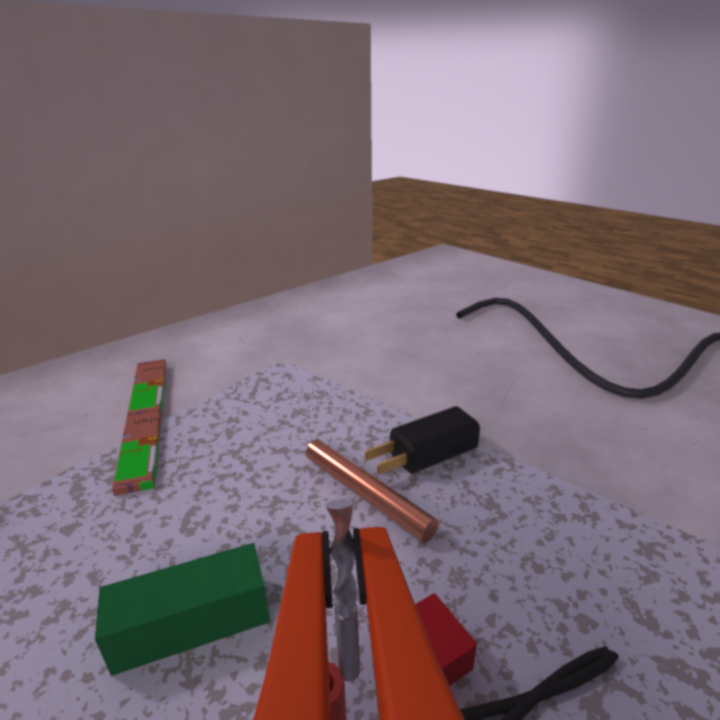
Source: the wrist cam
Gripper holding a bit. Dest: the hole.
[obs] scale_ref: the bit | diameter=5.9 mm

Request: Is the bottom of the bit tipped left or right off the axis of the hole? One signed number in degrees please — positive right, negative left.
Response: 0
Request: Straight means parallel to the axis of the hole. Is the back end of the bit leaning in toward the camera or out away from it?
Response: toward
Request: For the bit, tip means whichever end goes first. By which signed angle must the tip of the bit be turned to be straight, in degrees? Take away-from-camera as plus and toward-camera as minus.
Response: -3°
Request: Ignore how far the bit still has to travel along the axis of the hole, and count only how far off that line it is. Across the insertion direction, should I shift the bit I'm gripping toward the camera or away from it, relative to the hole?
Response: I should shift it away from the camera.
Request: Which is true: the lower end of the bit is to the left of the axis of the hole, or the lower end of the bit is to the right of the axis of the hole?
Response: Right
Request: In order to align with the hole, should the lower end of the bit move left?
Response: Yes
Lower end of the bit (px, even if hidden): (349, 671)
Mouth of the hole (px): (321, 682)
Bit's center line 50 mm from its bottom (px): (342, 554)
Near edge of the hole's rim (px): (322, 695)
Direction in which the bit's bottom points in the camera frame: [0.02, 0.85, 0.52]
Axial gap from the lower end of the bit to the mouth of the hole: 5.3 mm
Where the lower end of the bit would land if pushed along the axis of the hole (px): (350, 682)
